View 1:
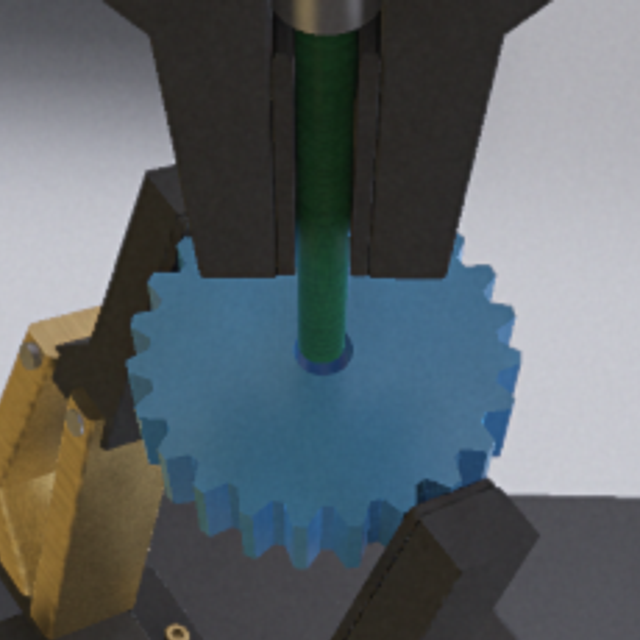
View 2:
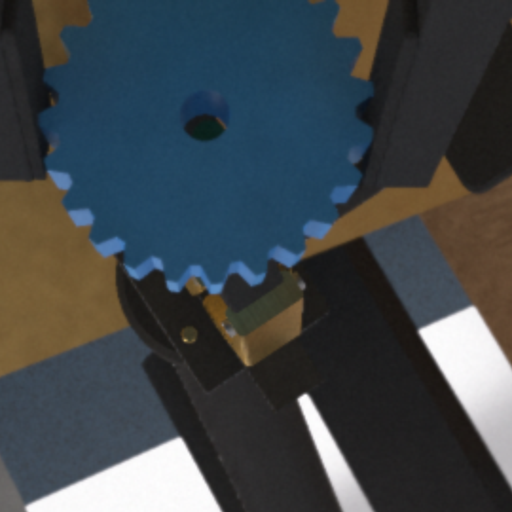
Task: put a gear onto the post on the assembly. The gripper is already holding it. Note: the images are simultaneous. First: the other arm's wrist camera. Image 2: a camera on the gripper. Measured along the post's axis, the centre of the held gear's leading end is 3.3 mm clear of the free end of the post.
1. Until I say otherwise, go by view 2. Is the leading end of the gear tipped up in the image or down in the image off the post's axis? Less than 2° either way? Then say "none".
none

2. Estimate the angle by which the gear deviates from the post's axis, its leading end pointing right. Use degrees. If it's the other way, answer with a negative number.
0

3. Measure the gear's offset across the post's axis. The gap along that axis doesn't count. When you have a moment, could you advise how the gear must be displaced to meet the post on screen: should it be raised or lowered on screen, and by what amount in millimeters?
Raised, 0.9 mm

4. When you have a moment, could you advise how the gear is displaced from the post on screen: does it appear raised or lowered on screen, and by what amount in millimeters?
Lowered, 0.9 mm

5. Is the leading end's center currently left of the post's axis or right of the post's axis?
Left

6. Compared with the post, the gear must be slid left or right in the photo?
Right
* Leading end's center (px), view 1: (323, 349)
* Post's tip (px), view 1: (321, 343)
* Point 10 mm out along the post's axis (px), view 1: (320, 384)
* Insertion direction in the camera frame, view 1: [-0.03, -0.33, -0.94]
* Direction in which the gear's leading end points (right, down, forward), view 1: [-0.03, -0.34, -0.94]
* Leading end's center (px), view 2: (204, 137)
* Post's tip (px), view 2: (209, 138)
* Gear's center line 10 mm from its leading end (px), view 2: (204, 120)
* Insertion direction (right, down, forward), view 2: [0.06, -0.07, 1.00]
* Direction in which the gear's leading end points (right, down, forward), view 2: [0.06, -0.07, 1.00]
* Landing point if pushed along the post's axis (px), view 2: (204, 143)
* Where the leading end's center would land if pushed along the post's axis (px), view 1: (323, 335)
